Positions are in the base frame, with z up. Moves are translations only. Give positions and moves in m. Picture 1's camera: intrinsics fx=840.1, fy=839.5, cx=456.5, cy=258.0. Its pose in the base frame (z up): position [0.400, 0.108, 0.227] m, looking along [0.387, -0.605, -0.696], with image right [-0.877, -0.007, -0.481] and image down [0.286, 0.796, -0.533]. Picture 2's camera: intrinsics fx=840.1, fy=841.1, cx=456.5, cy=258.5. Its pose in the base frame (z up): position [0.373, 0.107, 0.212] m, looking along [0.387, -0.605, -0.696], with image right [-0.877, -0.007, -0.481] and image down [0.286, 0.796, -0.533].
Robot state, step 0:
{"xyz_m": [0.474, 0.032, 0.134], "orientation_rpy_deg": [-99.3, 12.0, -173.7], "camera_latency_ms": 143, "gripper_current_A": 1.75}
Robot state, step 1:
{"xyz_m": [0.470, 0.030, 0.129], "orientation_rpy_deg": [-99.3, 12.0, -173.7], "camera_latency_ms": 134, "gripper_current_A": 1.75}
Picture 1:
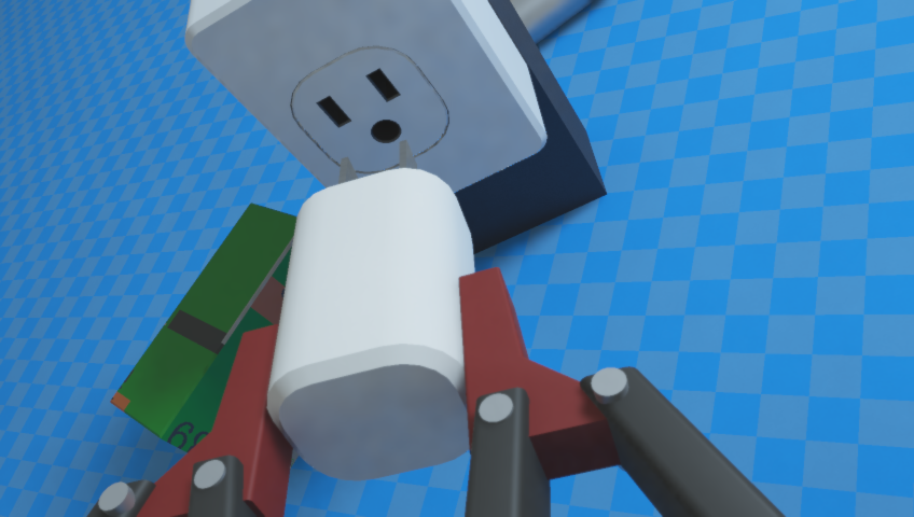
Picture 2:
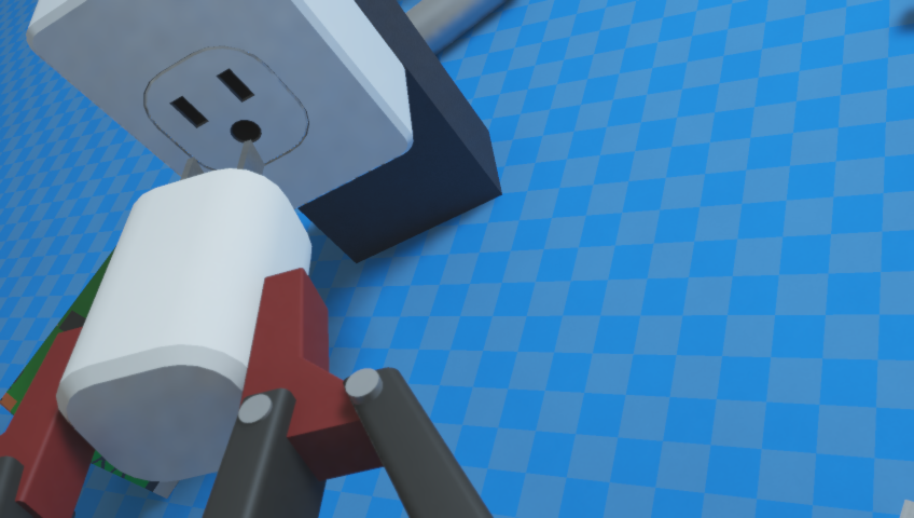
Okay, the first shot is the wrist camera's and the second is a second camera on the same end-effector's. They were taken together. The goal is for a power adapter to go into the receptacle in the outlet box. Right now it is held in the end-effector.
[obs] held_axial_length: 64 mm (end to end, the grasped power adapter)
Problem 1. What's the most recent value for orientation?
[-99.3, 12.0, -173.7]
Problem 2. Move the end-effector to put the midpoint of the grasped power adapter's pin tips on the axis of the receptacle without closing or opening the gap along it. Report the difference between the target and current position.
[0.000, 0.000, 0.004]
